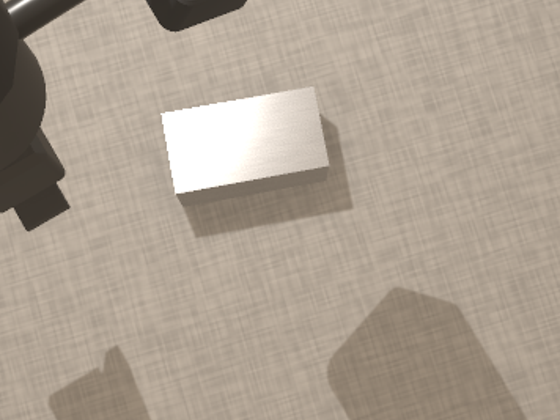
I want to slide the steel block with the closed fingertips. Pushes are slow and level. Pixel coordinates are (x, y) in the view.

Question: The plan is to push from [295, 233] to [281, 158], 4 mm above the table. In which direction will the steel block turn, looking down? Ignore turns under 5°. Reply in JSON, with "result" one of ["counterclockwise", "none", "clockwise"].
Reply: {"result": "counterclockwise"}

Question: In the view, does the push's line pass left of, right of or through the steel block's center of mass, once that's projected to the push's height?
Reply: Right of it

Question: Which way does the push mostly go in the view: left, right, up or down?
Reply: up
